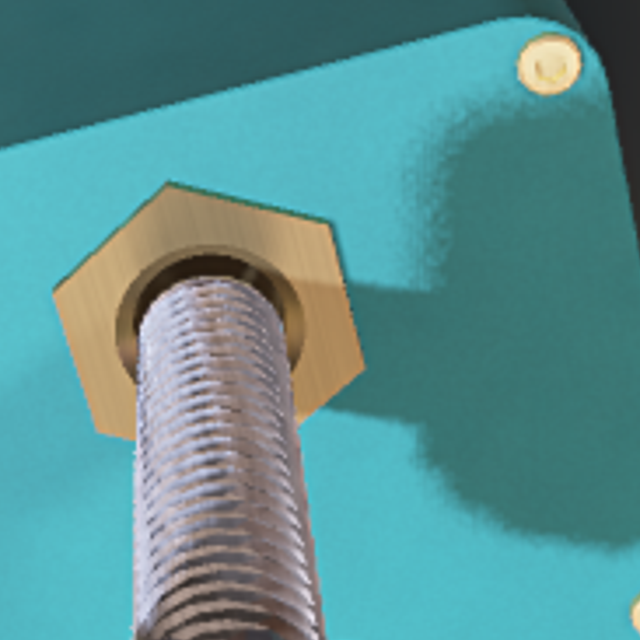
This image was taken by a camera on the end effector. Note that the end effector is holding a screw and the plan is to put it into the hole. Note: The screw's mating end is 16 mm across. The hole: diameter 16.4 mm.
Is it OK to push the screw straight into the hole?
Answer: Yes. It's lined up and straight, so push it straight in.
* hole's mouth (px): (210, 331)
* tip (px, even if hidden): (211, 340)
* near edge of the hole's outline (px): (205, 262)
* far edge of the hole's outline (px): (214, 399)
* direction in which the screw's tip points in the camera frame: [0.02, -0.43, 0.90]
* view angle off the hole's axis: 26°
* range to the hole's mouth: 21.6 cm
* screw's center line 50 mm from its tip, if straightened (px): (226, 608)
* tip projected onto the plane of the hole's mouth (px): (210, 332)
